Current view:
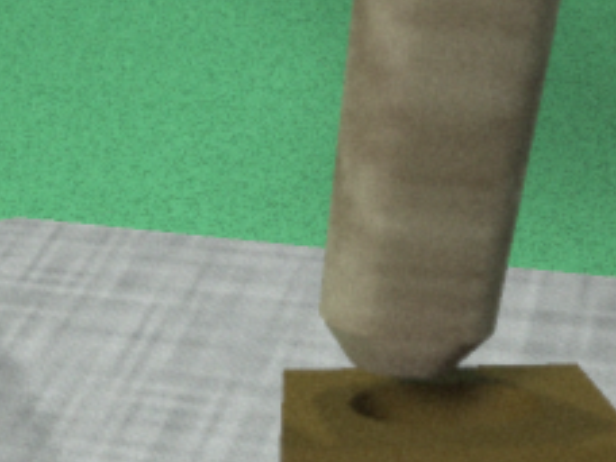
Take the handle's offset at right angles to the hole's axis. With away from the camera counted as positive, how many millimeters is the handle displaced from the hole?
2 mm
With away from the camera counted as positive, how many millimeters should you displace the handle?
-2 mm
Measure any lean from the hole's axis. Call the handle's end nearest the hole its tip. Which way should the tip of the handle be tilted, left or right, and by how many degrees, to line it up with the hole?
Right, 7.1 degrees
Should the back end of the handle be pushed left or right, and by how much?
Left, 7.1°
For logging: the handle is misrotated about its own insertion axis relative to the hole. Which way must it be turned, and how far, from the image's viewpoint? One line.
clockwise 3.6 degrees
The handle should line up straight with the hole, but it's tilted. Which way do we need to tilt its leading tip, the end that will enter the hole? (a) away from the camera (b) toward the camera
b
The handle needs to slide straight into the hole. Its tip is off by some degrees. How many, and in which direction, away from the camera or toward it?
4.9 degrees, away from the camera.
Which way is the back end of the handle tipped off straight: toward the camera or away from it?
The back end is tipped toward the camera.
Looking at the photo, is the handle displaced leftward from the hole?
Yes
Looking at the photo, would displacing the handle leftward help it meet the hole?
No
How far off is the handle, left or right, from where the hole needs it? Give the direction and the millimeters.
4 mm left
